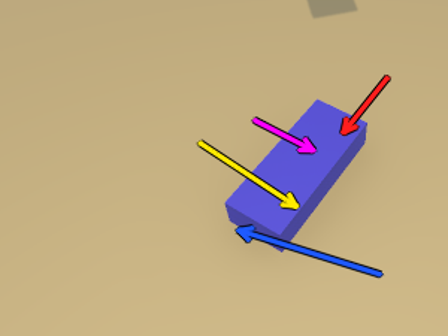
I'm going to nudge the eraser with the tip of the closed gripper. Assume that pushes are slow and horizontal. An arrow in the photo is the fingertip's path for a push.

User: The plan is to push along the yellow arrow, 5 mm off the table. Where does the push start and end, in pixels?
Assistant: From [200, 143] to [295, 206]

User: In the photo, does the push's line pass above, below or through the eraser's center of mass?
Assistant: Below it

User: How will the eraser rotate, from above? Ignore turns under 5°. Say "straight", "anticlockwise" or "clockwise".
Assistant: anticlockwise
